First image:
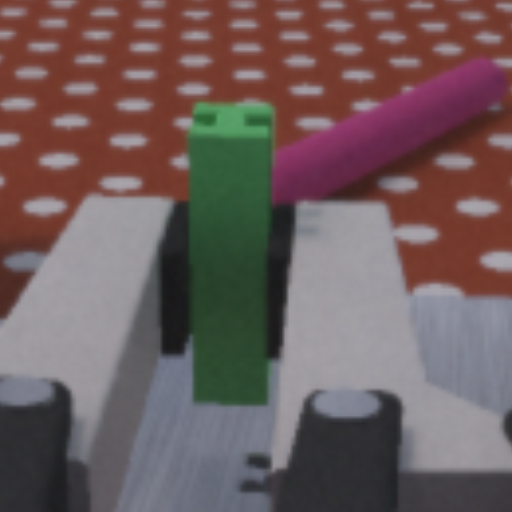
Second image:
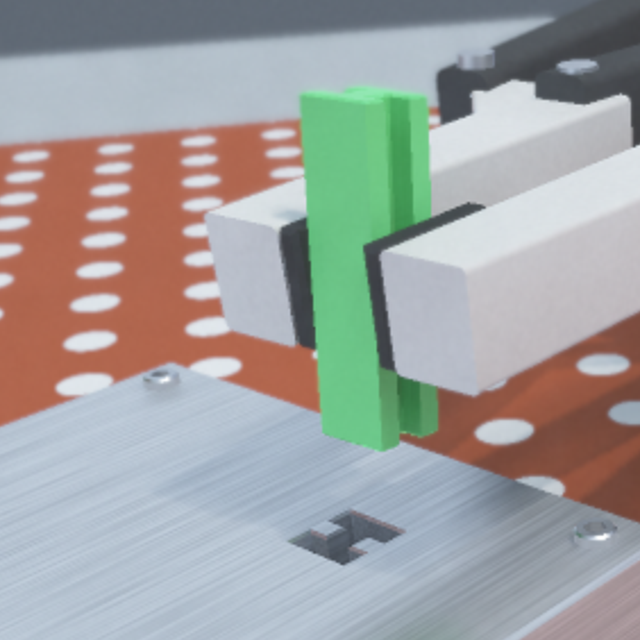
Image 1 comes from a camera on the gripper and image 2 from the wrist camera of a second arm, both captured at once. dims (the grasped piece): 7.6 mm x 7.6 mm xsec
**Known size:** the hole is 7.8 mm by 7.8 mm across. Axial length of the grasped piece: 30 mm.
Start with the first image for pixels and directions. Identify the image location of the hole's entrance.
(279, 474)

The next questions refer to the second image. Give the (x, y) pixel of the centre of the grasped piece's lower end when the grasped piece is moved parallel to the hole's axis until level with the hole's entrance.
(396, 541)

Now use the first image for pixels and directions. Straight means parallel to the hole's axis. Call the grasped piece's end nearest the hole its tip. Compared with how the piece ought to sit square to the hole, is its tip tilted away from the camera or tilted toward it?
Away from the camera

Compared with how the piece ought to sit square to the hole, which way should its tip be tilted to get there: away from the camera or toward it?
Toward it

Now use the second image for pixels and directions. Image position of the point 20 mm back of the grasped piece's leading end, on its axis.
(370, 216)

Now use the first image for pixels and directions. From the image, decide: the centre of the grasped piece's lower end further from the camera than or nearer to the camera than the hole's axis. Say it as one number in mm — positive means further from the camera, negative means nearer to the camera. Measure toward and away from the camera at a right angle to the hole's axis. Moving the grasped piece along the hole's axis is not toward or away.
-1.5

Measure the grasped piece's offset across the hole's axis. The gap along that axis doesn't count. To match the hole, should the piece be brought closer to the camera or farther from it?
Farther

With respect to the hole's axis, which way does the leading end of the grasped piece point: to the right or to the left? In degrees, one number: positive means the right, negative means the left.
0

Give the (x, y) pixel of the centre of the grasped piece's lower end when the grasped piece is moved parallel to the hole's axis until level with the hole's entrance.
(233, 480)

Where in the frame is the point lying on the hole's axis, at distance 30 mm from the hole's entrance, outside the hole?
(283, 215)

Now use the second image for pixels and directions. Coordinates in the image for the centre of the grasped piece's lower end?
(380, 433)

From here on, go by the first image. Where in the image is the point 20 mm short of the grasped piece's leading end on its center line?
(231, 215)

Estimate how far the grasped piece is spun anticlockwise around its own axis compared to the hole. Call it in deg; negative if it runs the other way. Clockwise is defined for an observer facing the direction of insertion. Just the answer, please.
4

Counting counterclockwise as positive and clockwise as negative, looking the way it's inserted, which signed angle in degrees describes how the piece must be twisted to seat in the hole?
-4°

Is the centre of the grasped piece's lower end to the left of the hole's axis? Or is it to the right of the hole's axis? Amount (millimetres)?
5.0 mm left

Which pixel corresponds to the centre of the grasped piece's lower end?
(233, 385)

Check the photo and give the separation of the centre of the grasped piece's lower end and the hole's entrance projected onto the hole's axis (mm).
11.5

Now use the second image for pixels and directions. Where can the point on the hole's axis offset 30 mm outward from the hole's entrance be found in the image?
(298, 236)

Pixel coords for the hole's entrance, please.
(347, 536)

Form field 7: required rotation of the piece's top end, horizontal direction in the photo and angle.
Left, 5°

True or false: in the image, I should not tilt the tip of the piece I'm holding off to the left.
True
